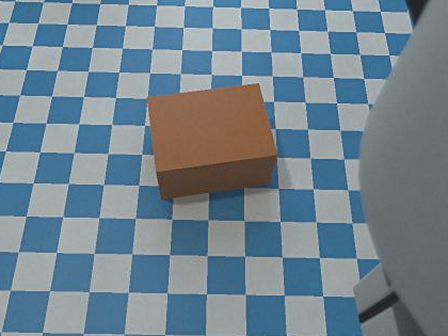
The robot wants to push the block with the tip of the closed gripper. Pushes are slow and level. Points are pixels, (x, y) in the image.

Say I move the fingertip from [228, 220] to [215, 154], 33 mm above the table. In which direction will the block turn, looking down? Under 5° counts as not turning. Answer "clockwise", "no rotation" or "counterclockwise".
no rotation
